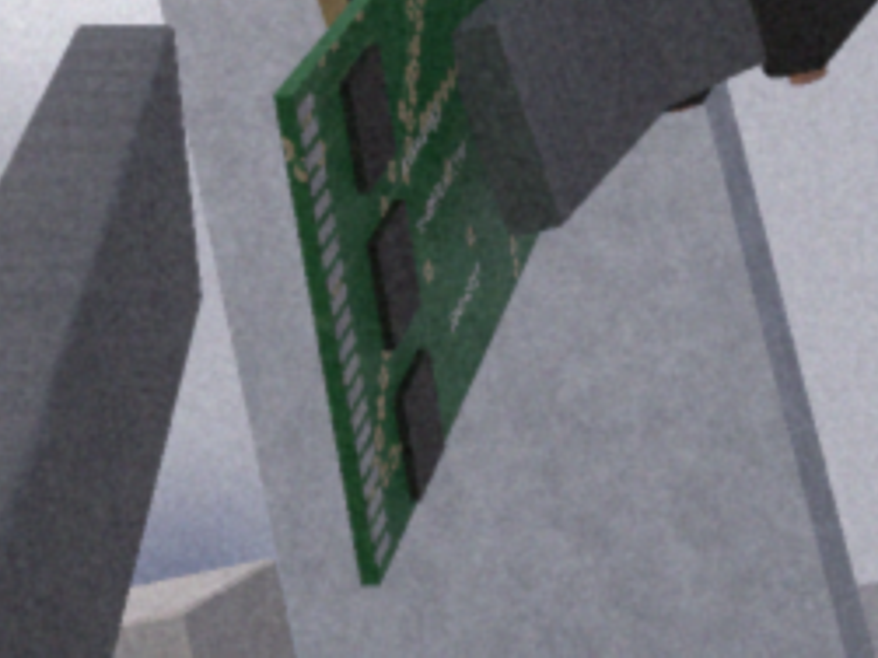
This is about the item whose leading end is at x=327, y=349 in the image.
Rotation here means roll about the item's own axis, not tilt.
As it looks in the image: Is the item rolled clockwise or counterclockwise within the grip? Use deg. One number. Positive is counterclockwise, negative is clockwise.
-12

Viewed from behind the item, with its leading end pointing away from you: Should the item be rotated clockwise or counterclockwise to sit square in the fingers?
clockwise
